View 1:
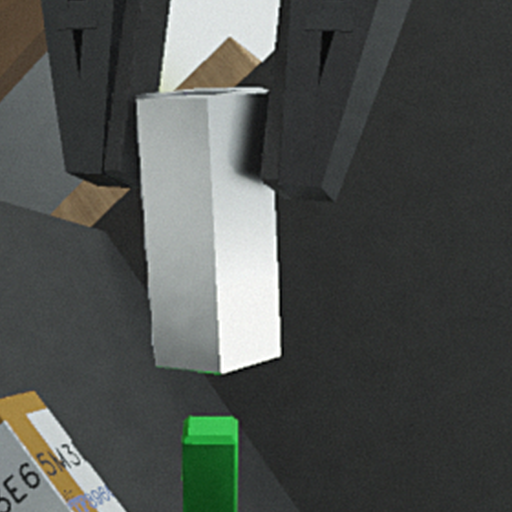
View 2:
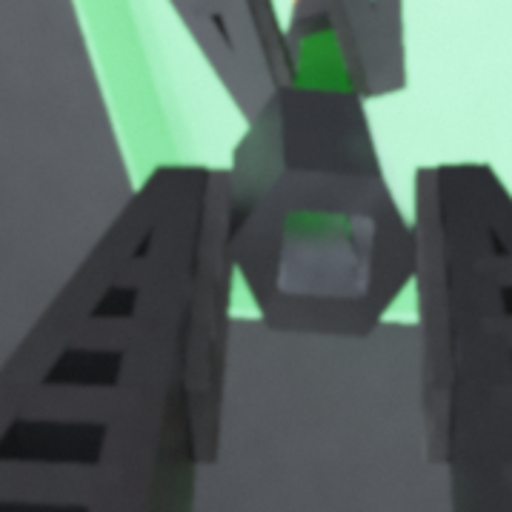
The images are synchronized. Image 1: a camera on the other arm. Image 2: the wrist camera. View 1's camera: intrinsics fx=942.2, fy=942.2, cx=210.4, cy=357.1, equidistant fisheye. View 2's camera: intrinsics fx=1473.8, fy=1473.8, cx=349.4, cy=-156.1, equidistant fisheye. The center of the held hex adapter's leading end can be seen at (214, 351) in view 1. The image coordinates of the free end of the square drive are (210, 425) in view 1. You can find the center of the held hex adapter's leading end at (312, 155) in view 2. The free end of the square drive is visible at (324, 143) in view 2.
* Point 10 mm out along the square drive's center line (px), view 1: (209, 345)
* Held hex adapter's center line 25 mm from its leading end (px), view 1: (201, 123)
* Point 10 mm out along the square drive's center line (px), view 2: (322, 168)
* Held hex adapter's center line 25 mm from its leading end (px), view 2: (324, 241)
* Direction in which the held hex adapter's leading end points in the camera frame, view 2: [-0.06, -0.07, 1.00]
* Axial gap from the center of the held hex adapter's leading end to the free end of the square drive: 10 mm
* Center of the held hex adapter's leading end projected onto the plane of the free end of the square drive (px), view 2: (314, 131)
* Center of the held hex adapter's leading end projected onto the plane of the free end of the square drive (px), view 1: (214, 431)
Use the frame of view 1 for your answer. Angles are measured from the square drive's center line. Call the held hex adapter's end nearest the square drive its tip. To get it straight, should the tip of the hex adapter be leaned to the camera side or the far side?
Lean it 3° to the far side.
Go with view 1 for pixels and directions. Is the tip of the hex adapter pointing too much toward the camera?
Yes
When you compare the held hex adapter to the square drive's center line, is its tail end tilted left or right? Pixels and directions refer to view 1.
Left
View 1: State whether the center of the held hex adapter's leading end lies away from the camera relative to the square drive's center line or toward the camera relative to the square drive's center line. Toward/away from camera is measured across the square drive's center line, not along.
Toward
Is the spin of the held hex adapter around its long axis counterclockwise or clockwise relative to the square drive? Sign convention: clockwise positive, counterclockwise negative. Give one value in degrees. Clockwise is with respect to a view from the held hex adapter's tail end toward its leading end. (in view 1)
23
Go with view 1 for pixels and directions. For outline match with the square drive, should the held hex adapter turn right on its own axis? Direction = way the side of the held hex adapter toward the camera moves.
Yes
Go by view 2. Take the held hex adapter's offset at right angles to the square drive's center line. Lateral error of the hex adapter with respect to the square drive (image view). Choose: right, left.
Left
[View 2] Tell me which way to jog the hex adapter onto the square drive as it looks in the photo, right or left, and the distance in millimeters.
Right, 1 millimeter
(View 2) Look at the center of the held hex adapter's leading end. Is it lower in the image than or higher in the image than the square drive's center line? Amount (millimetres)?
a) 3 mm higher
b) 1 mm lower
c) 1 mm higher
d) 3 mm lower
c
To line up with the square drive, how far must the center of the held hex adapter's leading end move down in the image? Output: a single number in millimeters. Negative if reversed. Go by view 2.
1
